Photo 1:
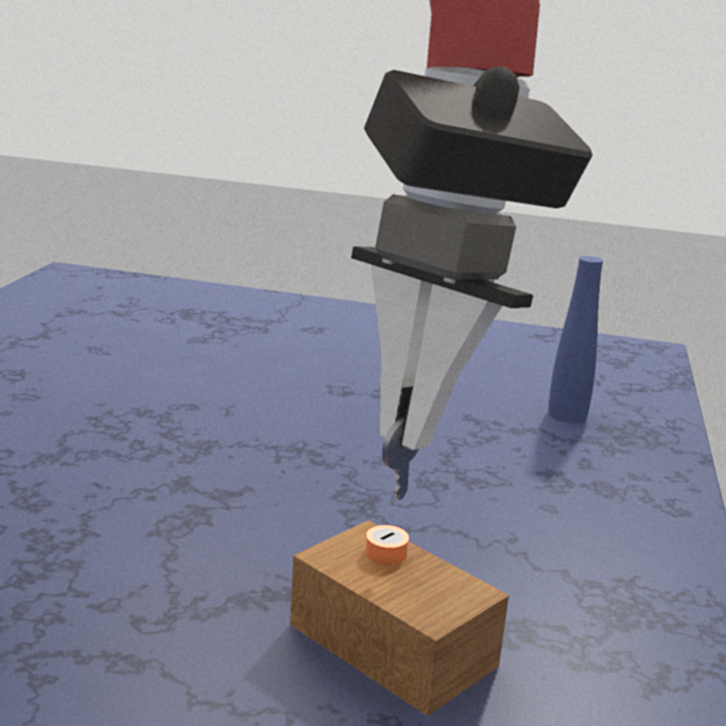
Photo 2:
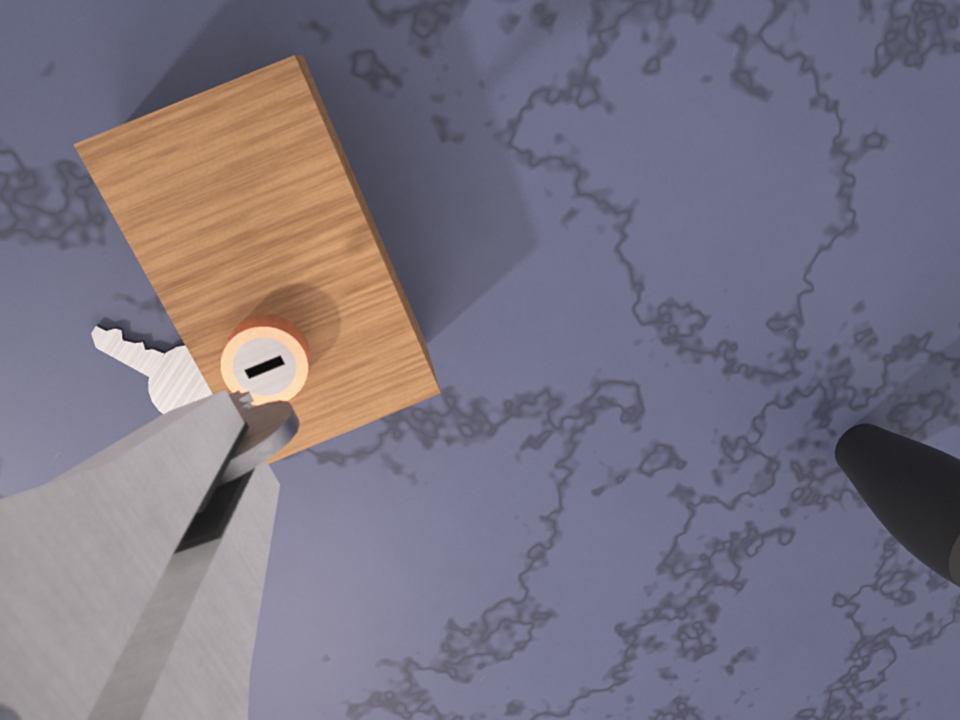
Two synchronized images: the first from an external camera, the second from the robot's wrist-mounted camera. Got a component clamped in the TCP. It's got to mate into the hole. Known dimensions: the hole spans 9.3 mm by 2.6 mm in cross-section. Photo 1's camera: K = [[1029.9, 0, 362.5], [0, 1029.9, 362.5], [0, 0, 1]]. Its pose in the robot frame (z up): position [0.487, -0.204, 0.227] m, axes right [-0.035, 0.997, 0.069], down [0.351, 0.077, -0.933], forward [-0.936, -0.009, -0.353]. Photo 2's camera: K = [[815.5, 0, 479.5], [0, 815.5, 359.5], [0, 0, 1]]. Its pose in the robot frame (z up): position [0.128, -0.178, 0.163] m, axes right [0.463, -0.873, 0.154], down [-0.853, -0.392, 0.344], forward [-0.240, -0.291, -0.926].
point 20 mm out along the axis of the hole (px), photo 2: (256, 400)
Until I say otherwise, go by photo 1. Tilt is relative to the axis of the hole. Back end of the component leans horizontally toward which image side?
Left
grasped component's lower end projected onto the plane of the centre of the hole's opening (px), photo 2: (246, 363)
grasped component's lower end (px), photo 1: (399, 498)
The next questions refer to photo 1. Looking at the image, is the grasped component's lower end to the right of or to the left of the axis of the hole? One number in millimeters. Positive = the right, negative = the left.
+4
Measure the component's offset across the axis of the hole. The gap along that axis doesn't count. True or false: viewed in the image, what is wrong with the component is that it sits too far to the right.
True
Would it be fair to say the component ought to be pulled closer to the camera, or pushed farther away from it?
pulled
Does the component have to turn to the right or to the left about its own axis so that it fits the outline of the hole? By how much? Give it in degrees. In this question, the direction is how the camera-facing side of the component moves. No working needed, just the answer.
left, 1°
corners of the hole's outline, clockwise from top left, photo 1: (379, 538), (392, 531), (396, 534), (383, 540)
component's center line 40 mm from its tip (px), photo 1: (403, 426)
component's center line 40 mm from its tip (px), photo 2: (227, 463)
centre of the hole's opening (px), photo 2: (264, 367)
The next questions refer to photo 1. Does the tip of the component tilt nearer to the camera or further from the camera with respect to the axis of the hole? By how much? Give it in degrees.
further, 8°
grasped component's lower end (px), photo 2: (235, 396)
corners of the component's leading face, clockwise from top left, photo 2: (227, 395), (239, 389), (243, 398), (232, 403)
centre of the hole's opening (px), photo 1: (387, 536)
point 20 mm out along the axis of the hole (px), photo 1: (390, 498)
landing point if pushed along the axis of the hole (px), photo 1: (396, 535)
